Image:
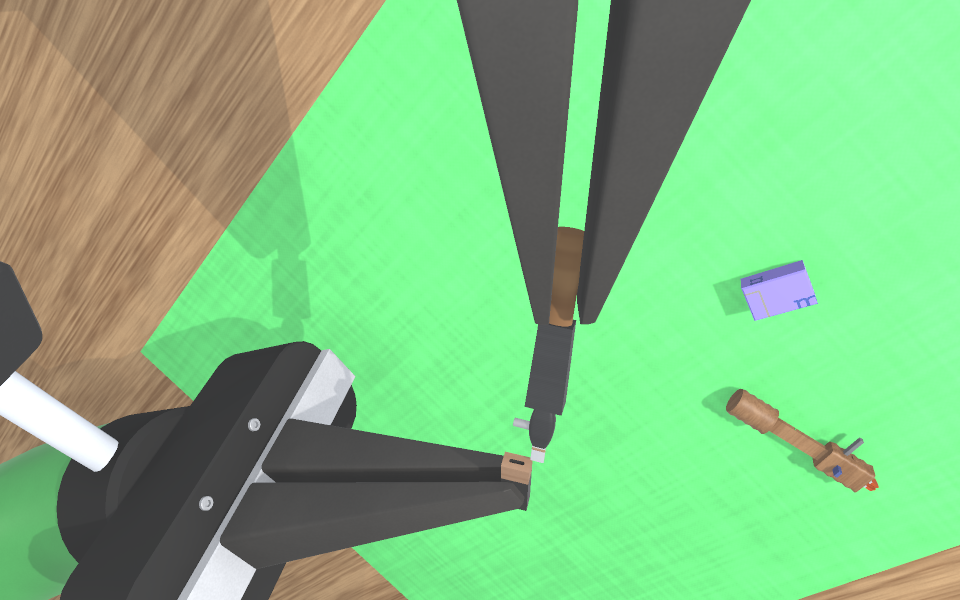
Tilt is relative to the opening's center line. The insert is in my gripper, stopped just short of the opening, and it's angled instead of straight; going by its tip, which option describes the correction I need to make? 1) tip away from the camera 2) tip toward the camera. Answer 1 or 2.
1
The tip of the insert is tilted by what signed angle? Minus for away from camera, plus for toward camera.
+19°
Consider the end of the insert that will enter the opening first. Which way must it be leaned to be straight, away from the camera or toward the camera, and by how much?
Away from the camera, 19°
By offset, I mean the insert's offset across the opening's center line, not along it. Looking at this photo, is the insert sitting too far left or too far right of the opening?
It's sitting too far right.
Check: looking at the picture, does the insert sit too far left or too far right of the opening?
Too far right
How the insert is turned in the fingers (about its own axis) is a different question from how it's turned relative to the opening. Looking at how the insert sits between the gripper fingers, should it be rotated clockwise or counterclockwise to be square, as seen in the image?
Counterclockwise
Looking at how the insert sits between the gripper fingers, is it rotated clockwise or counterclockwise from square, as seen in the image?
Clockwise
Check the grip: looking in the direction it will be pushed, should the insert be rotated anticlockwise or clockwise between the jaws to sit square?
It should be rotated anticlockwise between the jaws.
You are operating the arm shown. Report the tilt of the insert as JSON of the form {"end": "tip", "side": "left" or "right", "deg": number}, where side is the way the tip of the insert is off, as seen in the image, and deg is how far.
{"end": "tip", "side": "left", "deg": 3}
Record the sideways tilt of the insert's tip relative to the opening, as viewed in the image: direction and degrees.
Left, 3°
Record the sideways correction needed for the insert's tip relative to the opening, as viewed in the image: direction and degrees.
Right, 3°
